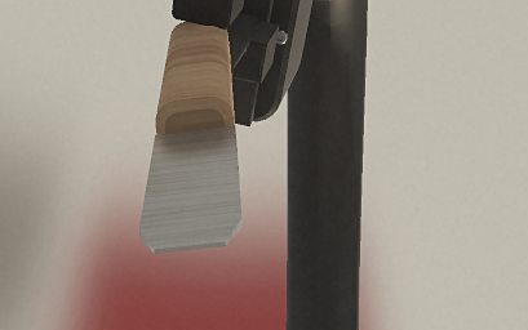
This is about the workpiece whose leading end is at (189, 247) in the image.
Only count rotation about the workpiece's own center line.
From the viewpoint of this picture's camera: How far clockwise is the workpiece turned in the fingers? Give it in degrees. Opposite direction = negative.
-15
